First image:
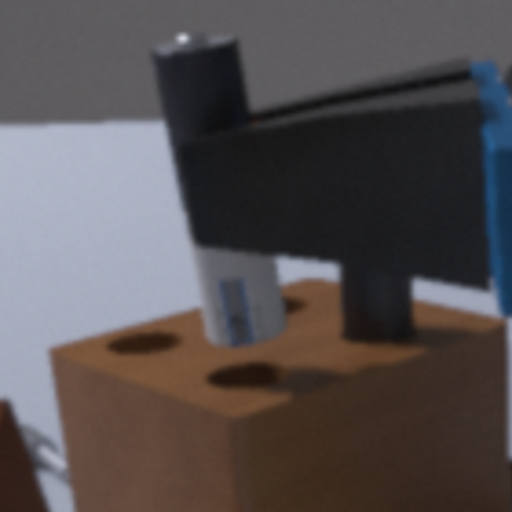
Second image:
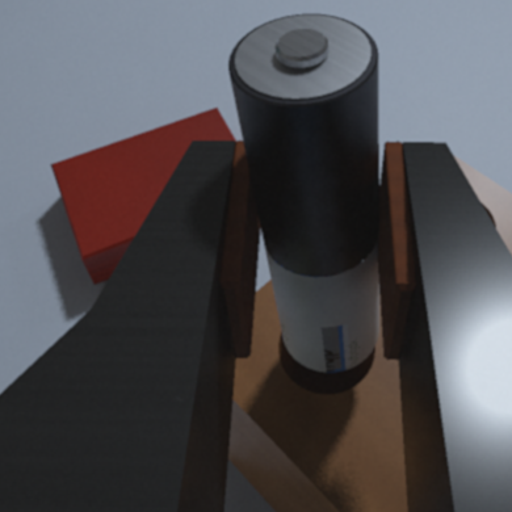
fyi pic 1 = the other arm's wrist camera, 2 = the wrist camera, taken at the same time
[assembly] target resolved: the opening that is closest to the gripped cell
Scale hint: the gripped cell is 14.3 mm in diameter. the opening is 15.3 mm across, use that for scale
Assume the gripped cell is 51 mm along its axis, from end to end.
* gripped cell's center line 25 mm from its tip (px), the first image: (222, 195)
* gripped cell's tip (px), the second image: (330, 328)
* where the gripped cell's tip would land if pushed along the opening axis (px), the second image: (329, 351)
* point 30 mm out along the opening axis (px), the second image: (330, 241)
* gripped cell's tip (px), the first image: (248, 332)
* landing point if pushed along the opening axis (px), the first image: (252, 374)
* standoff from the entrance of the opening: 7.9 mm
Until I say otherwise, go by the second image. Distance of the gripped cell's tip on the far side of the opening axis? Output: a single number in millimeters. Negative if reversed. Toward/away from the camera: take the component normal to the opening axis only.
-0.7
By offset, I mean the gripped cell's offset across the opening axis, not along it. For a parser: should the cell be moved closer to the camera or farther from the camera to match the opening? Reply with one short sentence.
It should be moved farther from the camera.
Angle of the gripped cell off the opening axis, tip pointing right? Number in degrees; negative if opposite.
4
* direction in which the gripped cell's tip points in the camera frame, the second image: [0.07, 0.69, 0.72]
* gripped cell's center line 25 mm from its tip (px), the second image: (319, 221)
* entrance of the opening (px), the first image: (248, 375)
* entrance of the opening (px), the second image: (326, 346)
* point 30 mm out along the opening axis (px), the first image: (231, 210)
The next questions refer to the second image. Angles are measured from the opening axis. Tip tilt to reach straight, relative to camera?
4° away from the camera.
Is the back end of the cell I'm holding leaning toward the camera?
No.
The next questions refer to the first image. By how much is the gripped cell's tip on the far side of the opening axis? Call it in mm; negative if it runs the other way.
0.4
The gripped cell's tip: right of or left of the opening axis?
right
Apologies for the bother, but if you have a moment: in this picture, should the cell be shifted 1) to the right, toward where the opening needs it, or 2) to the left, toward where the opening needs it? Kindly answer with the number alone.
2
